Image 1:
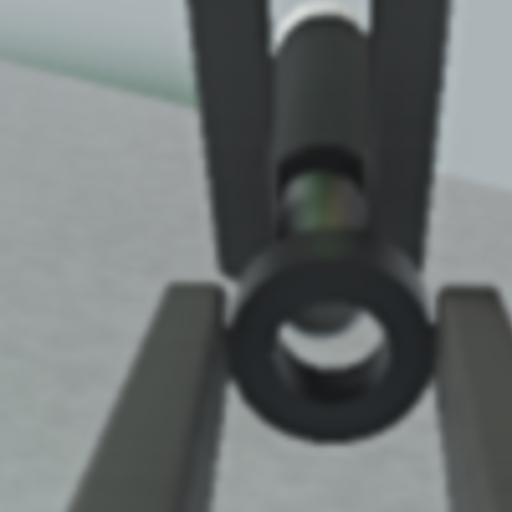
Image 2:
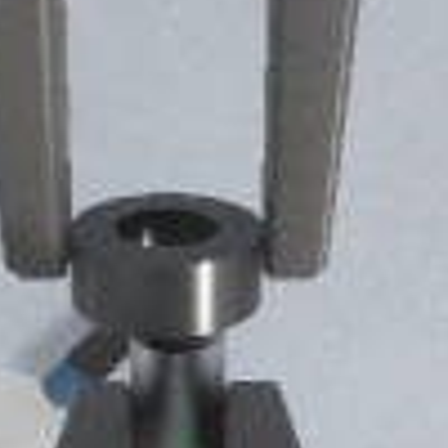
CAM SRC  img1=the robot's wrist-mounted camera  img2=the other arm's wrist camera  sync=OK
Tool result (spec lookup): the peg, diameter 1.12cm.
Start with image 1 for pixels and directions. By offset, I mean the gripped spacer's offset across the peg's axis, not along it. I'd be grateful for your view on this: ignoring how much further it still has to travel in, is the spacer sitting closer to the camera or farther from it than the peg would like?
farther
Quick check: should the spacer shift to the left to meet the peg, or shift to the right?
It should shift to the left.
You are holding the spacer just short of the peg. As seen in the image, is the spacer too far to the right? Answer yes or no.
Yes
